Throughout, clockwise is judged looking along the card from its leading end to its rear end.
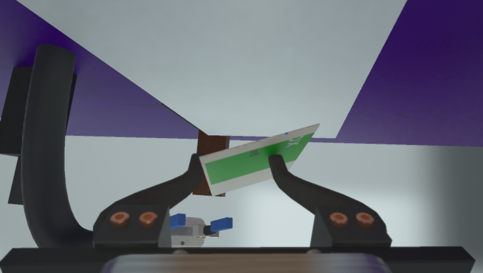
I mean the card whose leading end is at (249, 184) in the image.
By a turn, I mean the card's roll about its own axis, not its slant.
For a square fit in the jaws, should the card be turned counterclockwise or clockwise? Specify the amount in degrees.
17° counterclockwise
